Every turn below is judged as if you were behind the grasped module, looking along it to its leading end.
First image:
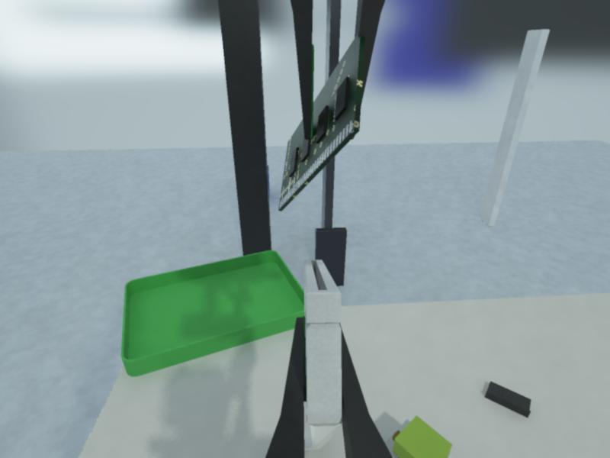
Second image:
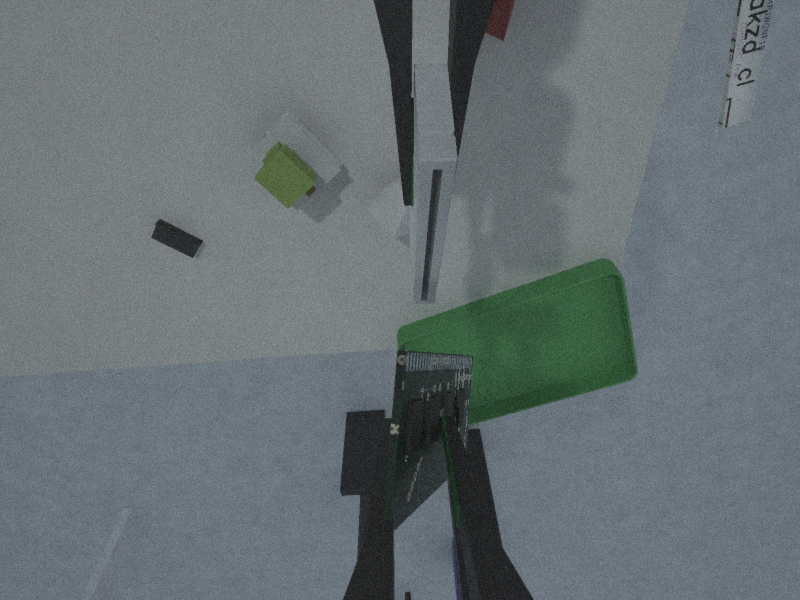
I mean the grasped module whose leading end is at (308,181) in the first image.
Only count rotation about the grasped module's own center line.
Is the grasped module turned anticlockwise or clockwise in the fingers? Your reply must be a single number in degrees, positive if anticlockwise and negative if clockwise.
21
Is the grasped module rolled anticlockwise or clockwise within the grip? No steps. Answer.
anticlockwise
